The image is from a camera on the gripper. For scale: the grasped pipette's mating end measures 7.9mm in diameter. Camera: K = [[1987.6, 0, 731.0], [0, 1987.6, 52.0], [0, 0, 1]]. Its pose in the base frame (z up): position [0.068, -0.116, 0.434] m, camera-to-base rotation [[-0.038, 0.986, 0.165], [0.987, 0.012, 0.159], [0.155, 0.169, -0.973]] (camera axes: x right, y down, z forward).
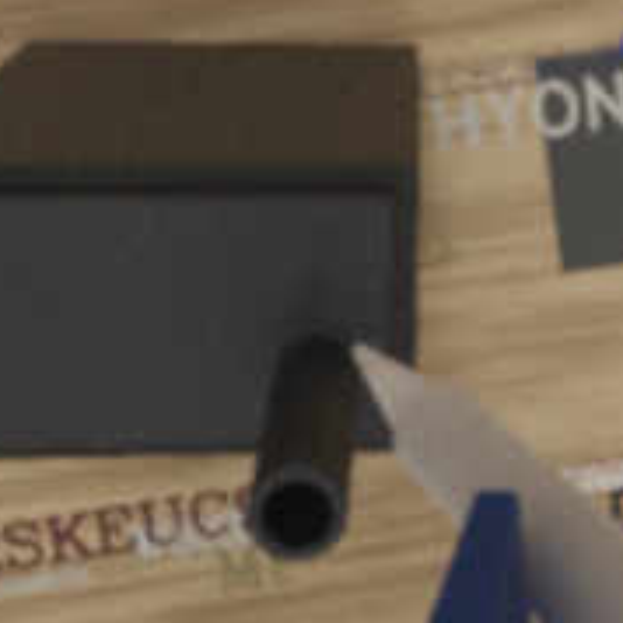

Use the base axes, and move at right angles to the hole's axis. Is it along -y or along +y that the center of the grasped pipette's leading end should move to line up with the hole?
-y
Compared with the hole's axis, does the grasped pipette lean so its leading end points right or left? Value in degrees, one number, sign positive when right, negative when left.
-11
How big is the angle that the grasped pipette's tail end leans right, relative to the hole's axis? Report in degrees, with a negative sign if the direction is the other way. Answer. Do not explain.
11
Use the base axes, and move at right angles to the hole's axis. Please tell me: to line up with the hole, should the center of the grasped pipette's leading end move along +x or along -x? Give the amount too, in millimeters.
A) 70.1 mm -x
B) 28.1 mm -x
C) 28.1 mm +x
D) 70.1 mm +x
C
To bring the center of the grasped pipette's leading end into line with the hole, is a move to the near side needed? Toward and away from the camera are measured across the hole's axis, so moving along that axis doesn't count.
No
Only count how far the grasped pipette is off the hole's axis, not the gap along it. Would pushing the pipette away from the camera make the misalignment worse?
No
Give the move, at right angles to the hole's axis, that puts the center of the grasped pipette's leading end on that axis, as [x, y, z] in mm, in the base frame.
[28.1, -8.3, 0.0]
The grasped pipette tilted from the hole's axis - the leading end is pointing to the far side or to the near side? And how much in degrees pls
9 deg to the far side
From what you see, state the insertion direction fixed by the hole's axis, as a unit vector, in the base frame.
[0.00, 0.00, -1.00]
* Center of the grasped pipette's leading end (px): x=359, y=350
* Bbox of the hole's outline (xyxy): [260, 480, 333, 549]
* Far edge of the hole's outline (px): x=292, y=549
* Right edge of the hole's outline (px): x=333, y=518
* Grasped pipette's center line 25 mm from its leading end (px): x=399, y=391
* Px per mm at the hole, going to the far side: 7.2
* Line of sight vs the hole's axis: 23 deg
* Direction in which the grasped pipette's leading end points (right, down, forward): [-0.35, -0.04, 0.93]
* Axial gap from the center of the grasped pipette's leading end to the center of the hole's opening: 16.9 mm
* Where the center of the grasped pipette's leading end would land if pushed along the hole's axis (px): x=362, y=309
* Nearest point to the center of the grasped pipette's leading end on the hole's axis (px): x=288, y=568
